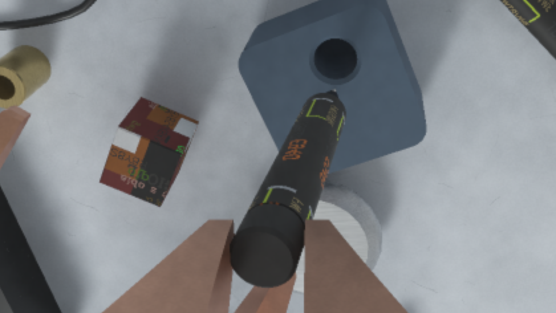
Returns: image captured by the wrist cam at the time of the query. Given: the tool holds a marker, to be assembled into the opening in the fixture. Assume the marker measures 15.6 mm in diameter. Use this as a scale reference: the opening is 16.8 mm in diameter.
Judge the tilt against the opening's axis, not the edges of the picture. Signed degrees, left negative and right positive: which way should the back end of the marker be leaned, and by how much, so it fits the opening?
+5°
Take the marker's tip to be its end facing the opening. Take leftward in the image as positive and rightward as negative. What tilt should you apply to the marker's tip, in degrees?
5°
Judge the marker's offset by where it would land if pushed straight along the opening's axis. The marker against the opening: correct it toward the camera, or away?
toward the camera
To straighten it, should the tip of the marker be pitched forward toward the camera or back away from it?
The tip should be pitched forward toward the camera.
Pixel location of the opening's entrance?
(335, 60)
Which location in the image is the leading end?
(334, 91)
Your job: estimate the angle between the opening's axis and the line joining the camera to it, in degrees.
21 degrees
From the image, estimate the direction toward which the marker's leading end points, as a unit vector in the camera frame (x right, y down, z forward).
[0.16, -0.34, 0.93]
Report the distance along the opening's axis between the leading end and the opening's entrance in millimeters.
0 mm
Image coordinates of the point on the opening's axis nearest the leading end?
(335, 60)
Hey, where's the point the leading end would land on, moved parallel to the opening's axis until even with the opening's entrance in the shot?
(334, 90)
